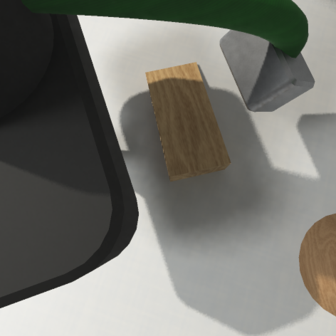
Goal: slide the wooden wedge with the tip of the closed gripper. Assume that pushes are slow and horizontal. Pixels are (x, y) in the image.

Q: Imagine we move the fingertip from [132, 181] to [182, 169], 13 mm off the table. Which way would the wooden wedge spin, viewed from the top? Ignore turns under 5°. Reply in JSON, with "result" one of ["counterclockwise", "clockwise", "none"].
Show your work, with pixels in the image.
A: In the image, it goes mostly right.
The center of mass is at [187, 130].
The push's line passes below the center of mass.
Pushing right, below the center of mass, turns it counterclockwise.
Answer: {"result": "counterclockwise"}
